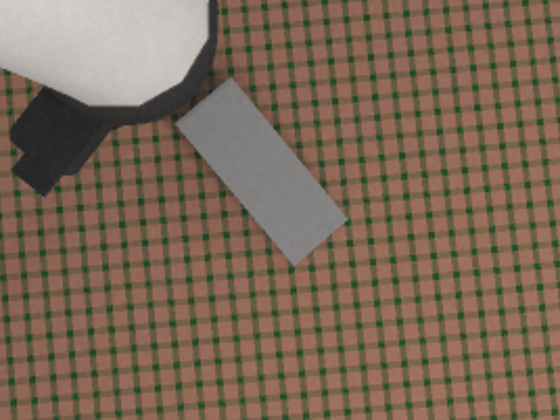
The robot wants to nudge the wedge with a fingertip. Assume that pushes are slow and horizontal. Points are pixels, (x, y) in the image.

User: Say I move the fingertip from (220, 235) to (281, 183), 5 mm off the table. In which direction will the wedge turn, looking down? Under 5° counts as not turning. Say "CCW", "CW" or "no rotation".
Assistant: CCW
